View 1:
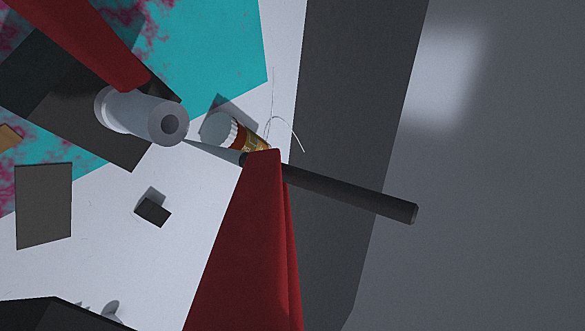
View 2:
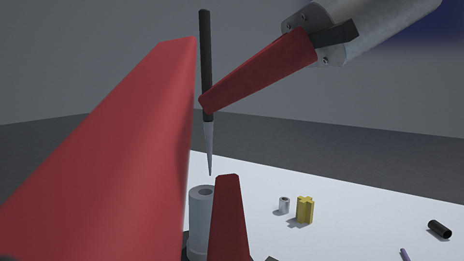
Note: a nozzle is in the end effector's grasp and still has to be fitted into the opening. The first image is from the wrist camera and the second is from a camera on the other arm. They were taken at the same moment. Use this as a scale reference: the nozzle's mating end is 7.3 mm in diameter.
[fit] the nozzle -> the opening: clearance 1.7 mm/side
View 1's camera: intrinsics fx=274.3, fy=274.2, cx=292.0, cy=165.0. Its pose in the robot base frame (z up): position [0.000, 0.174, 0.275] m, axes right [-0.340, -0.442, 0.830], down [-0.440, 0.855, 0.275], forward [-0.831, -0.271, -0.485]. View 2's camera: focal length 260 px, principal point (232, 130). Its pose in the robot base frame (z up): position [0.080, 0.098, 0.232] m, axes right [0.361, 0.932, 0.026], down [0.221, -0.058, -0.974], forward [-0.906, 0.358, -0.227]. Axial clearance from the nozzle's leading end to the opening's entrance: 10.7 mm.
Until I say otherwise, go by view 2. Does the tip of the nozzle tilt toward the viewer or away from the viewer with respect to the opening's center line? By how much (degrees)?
Toward, 1 degree
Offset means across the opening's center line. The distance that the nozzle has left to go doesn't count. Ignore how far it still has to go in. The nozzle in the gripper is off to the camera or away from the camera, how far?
Away from the camera, 4.6 mm.
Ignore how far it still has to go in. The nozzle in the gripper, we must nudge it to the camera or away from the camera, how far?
To the camera, 4.6 mm.
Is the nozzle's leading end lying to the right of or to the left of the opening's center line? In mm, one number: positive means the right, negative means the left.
3.5
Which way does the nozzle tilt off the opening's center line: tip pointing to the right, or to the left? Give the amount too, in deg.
Right, 2 degrees
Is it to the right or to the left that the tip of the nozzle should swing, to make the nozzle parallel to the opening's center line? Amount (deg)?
Left, 2 degrees
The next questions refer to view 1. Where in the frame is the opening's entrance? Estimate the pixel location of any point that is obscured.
(170, 124)
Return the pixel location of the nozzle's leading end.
(182, 139)
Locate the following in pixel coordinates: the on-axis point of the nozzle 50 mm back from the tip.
(260, 165)
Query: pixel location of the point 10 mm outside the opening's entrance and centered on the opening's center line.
(182, 128)
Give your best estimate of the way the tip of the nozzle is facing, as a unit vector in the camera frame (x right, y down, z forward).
[-0.86, -0.26, 0.45]
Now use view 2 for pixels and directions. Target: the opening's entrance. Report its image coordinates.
(205, 191)
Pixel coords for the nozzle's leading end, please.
(210, 175)
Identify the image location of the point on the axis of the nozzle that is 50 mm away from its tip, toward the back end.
(207, 108)
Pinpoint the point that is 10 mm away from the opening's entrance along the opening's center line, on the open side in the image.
(205, 179)
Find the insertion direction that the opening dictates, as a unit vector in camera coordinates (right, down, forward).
[-0.03, 0.97, 0.23]
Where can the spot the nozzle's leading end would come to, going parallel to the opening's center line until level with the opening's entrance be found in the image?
(210, 188)
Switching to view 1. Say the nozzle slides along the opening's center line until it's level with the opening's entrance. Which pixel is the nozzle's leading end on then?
(169, 135)
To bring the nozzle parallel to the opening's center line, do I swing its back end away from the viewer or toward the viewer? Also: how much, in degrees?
Toward, 2 degrees
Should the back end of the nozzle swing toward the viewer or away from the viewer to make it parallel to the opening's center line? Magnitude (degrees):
Toward, 2 degrees
